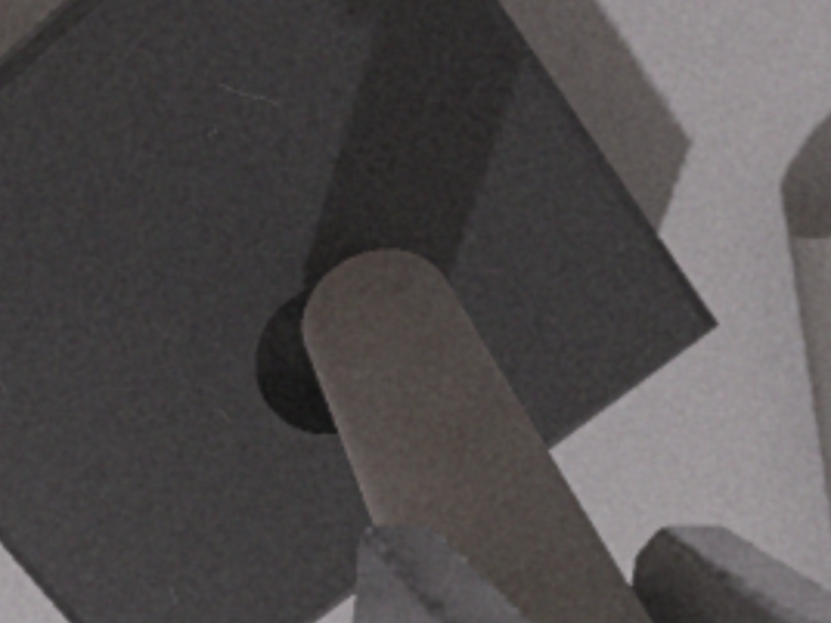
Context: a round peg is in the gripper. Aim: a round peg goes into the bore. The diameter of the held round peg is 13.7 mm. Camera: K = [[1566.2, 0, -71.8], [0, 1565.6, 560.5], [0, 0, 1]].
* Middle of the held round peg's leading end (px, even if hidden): (373, 310)
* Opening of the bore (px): (331, 359)
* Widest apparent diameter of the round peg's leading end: 108 px
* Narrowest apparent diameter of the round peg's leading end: 91 px
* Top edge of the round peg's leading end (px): (380, 261)
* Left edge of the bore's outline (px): (255, 359)
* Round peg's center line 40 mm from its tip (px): (483, 536)
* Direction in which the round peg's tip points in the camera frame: [0.04, -0.54, 0.84]
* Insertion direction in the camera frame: [0.00, -0.32, 0.95]
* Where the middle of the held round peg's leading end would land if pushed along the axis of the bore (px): (366, 306)
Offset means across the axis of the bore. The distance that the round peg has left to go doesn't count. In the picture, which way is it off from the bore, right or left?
right
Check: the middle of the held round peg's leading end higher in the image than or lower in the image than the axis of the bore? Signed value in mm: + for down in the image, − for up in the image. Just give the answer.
-5
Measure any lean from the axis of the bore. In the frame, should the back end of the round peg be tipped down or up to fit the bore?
up
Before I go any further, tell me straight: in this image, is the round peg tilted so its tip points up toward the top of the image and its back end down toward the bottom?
Yes
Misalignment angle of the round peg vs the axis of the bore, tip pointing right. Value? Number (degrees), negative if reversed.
+2
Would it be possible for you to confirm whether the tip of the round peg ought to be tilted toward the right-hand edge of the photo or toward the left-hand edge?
It ought to be tilted toward the left-hand edge.
